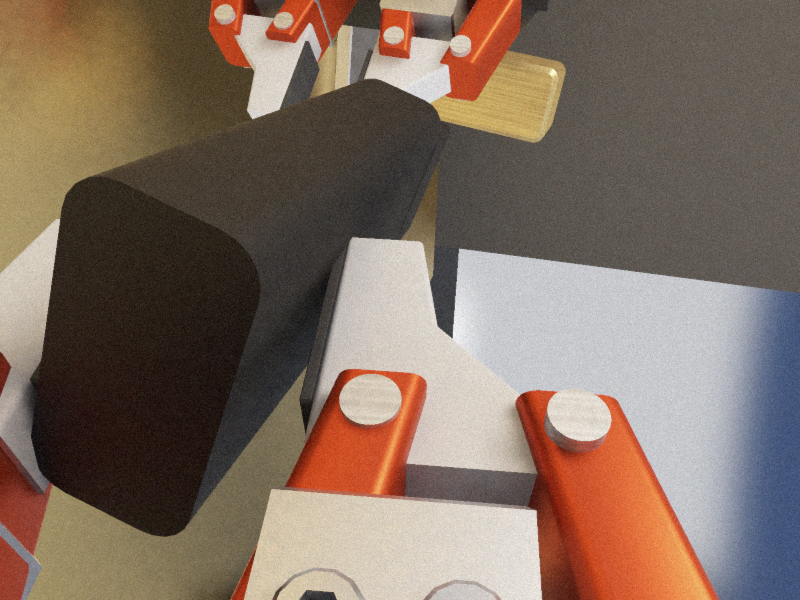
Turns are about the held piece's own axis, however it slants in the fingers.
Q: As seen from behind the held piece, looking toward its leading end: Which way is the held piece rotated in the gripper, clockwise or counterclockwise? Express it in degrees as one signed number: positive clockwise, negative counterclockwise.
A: +20
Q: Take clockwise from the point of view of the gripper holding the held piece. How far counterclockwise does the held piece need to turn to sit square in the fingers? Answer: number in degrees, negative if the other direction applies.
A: +20
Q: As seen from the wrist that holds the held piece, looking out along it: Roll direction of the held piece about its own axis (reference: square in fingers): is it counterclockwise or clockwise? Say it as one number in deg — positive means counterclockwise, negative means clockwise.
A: -20
